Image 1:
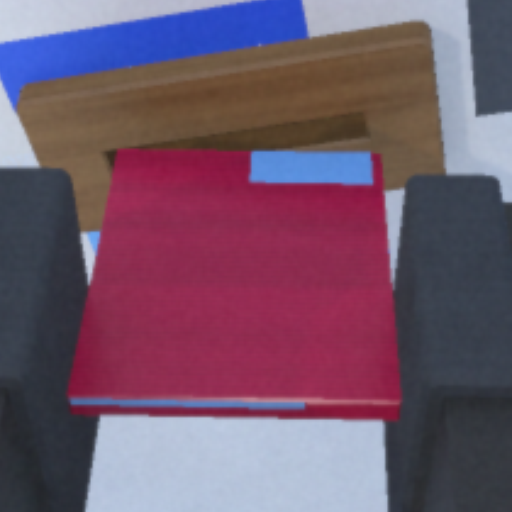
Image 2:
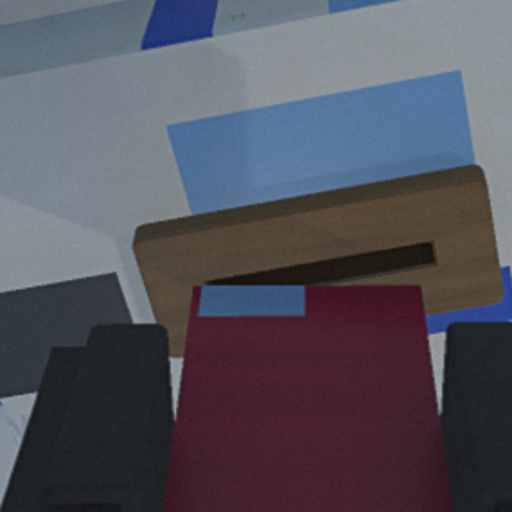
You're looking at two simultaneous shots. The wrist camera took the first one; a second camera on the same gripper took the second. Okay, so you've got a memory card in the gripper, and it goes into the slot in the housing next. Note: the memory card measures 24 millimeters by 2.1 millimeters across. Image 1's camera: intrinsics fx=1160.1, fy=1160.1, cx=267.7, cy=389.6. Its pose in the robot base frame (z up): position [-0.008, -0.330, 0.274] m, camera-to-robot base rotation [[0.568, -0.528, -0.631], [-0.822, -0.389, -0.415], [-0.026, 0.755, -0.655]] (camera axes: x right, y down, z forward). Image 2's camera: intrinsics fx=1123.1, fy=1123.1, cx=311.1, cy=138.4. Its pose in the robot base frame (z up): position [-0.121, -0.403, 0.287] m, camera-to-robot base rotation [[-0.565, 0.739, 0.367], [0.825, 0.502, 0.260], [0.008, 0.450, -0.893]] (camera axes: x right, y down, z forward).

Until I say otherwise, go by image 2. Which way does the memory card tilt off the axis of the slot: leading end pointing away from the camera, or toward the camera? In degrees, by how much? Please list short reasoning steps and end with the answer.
If it were straight, the memory card would be seen about 34° from end-on
It's seen about 39° from end-on
Its tail end leans 39 - 34 = 5° away from the camera, so its leading end points toward the camera
=> toward, 5°
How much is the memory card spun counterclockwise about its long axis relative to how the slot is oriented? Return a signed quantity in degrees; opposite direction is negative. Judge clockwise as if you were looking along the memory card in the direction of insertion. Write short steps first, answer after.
Across its leading end, its midline runs from (193, 292) to (420, 291)
Matched to the slot, that would run from (197, 310) to (419, 273)
So it's rolled about 11° clockwise
=> -11
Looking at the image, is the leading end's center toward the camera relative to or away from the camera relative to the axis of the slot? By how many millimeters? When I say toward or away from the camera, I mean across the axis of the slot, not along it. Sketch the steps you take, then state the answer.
Image 2: leading end at (307, 292), slot at (320, 273)
Image 1: leading end at (249, 159), slot at (234, 146)
Let g be the gap along the axis, d the offset away from image 2's camera, and s the offset to the right in image 2
s ≈ -1.5 mm
In image 2 it looks 1.9 mm out along the axis: 0.55 g + 0.83 d + 0.01 s = 1.9
In image 1 it looks 1.1 mm out along the axis: 0.61 g - 0.79 d + 0.07 s = 1.1
Solving: g = 2.7 mm, d = 0.5 mm
=> away, 0.5 mm
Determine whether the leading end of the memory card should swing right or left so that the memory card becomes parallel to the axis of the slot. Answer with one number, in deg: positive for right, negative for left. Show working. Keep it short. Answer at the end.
Leading end at (307, 292)
20 mm back along its center line: (307, 431)
If it were straight, that would be at (308, 419)
The difference has a component of 0.8 px left
At about 11.08 px/mm, that's 0.8 / 11.08 = 0.1 mm
Its tail end leans asin(0.1 / 20) = 0° that way
=> 0
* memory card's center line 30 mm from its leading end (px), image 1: (235, 390)
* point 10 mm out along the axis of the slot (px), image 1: (229, 216)
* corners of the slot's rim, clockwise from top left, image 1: (104, 153), (363, 114), (367, 139), (113, 176)
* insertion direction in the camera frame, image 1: [0.03, -0.75, 0.66]
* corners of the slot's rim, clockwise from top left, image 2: (206, 282), (431, 242), (435, 264), (212, 303)
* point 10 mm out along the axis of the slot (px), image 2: (322, 329)
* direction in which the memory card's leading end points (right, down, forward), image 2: [-0.01, -0.51, 0.86]
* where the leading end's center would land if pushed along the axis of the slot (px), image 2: (307, 277)
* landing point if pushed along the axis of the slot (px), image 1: (250, 141)
